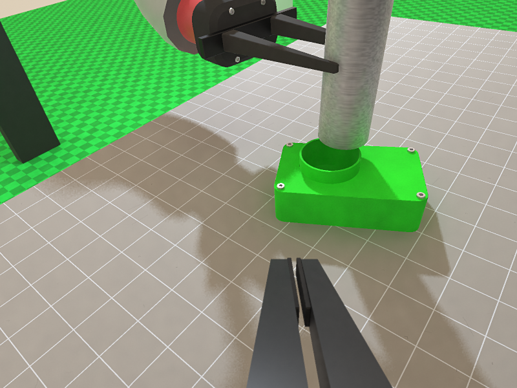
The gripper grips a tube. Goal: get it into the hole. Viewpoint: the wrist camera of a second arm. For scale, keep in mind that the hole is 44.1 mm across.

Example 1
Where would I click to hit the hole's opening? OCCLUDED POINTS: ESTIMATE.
(330, 153)
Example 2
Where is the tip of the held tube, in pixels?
(342, 135)
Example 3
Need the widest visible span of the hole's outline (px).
58 px
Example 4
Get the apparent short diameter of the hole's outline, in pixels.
32 px
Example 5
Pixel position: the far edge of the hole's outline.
(331, 138)
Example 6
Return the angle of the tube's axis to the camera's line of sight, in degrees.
57°
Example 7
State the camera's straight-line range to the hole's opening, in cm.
29.6 cm
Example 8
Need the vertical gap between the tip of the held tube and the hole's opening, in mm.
6 mm
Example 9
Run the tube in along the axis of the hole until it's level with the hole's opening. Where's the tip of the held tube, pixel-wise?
(342, 142)
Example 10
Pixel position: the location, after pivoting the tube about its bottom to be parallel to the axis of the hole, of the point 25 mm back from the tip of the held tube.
(345, 106)
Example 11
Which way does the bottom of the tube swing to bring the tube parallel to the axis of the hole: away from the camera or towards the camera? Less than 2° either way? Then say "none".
none
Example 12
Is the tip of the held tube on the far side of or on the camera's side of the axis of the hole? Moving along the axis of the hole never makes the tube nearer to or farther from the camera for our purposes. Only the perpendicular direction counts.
Far side
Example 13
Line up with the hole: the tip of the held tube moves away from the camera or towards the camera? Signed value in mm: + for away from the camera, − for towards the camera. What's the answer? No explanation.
-17
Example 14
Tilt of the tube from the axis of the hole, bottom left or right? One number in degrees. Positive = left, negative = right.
+2
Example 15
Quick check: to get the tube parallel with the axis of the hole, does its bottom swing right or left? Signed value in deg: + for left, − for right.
-2
